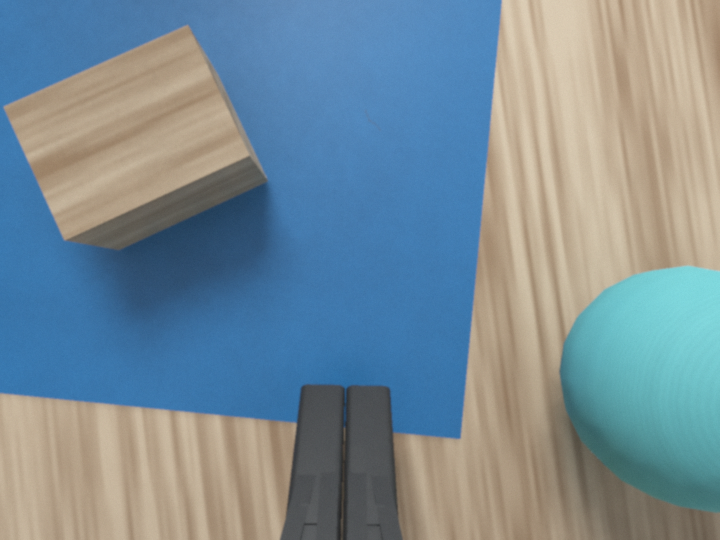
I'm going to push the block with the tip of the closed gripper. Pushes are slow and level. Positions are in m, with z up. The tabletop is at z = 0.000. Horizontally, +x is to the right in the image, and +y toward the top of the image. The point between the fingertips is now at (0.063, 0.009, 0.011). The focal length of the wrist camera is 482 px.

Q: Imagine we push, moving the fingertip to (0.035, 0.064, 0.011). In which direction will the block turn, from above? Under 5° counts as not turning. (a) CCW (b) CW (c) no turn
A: a

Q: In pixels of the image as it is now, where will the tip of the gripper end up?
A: (221, 161)

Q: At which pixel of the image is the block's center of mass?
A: (150, 147)
